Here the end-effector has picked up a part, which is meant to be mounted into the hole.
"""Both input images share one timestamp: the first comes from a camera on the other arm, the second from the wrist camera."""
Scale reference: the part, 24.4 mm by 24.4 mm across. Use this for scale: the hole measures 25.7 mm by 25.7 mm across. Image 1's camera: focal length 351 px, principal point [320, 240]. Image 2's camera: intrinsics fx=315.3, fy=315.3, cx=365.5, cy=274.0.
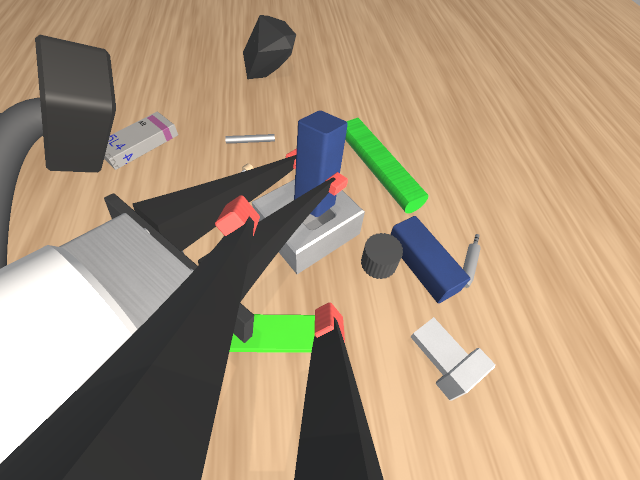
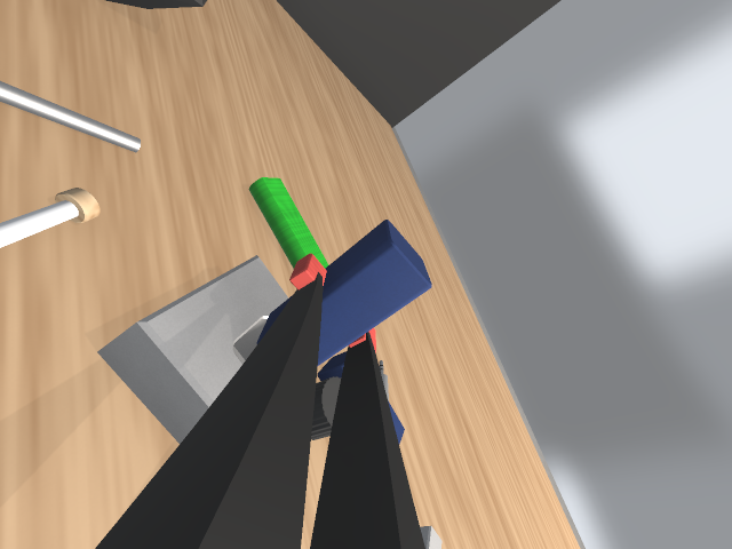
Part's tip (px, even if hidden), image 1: [314, 203]
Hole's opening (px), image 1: [314, 212]
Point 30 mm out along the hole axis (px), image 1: [315, 186]
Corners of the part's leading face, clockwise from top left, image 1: [293, 204], [312, 190], [335, 203], [317, 217]
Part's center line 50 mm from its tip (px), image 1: [320, 145]
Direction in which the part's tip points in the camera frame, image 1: [-0.09, 0.71, 0.70]
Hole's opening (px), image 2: [268, 351]
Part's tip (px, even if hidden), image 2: [284, 344]
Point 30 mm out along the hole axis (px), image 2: [316, 328]
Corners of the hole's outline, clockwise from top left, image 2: [231, 346], [266, 314], [298, 356], [269, 394]
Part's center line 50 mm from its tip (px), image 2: [373, 277]
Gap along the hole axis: 11 mm
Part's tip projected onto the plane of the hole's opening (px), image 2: [268, 352]
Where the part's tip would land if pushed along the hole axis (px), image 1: [314, 212]
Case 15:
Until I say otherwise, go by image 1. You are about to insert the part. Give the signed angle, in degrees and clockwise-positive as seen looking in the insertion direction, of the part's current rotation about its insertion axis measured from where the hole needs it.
-14°
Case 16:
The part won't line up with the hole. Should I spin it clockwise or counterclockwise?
Spin it 14° clockwise.
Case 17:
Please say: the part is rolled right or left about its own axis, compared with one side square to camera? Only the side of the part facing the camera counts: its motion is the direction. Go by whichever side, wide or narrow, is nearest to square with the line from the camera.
Left
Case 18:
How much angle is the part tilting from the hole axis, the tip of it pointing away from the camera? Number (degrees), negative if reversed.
-12
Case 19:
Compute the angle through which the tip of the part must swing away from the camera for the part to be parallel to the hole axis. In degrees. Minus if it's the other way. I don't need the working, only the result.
12
